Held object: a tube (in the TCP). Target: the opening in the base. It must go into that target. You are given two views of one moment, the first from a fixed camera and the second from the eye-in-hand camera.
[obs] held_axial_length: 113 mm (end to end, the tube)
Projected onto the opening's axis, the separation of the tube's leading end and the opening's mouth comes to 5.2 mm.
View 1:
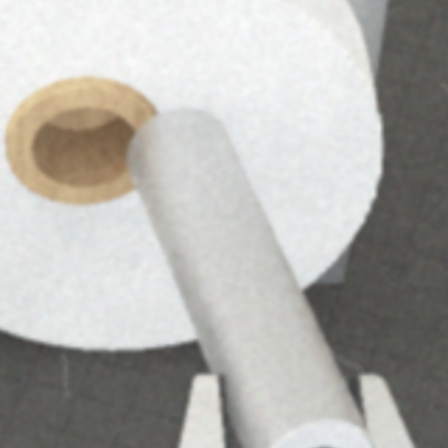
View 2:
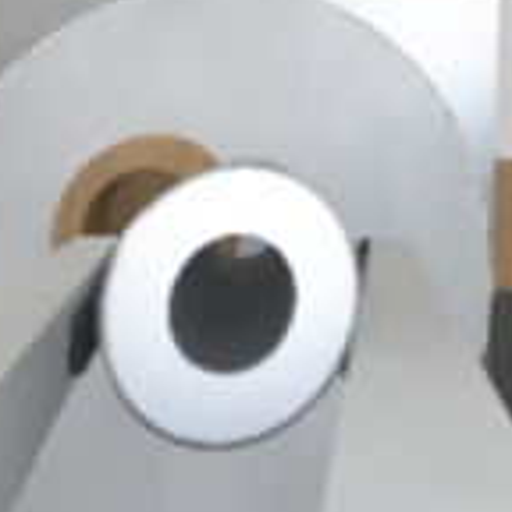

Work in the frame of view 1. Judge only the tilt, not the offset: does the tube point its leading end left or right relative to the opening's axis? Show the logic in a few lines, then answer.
Leading end at [178, 152]
50 mm back along its center line: [235, 282]
If it were straight, that would be at [197, 310]
The difference has a component of 40.6 px right
At about 4.79 px/mm, that's 40.6 / 4.79 = 8.5 mm
Its back end leans asin(8.5 / 50) = 10° that way, so its leading end points left
Final answer: left

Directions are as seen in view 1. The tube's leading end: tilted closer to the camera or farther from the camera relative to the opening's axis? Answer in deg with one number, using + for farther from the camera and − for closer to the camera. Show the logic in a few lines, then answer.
Leading end at [178, 152]
50 mm back along its center line: [235, 282]
If it were straight, that would be at [197, 310]
The difference has a component of 20.0 px closer to the camera
At about 3.42 px/mm, that's 20.0 / 3.42 = 5.8 mm
Its back end leans asin(5.8 / 50) = 7° that way, so its leading end points farther from the camera
Final answer: 7

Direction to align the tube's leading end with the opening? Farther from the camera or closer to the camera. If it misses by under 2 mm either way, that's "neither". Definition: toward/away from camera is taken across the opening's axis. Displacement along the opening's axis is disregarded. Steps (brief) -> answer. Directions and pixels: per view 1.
View 1: leading end at [178, 152], opening at [85, 147]
View 2: leading end at [246, 222], opening at [143, 233]
Let g be the gap along the axis, d the offset away from view 1's camera, and s the offset to the right in view 1
s ≈ 20.6 mm
In view 1 it looks 2.9 mm out along the axis: 0.66 g + 0.75 d - 0.02 s = 2.9
In view 2 it looks 10.8 mm across the axis (down is positive): 0.84 d + 0.54 s = 10.8
Solving: g = 5.5 mm, d = -0.4 mm
Final answer: neither
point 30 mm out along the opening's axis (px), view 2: [93, 275]
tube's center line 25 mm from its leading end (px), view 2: [244, 232]
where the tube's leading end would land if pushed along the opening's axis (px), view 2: [250, 216]
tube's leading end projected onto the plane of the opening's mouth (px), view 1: [176, 137]

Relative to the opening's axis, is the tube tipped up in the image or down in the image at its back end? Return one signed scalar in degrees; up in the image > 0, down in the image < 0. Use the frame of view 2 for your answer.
8

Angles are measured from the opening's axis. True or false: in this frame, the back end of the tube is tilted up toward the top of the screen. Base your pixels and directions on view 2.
True
